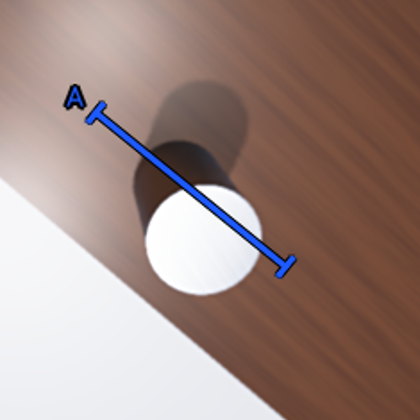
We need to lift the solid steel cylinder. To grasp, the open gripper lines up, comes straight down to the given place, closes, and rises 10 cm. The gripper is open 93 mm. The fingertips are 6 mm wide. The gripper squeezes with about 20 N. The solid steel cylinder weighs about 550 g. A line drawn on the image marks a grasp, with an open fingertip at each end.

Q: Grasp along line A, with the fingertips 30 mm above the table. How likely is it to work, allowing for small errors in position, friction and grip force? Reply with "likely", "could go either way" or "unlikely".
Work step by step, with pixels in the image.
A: Open fingertips: (95, 112) and (285, 266)
Way in: clear.
The fingers overlap it by 38 mm from their tips.
Width at the pads: 35 mm
Once gripped, the pads press on it about 10° from head-on.
Weight: about 550 g
Center of mass: (189, 209), 5 mm horizontally from the middle of where it's gripped
The pads can hold that.
Answer: likely
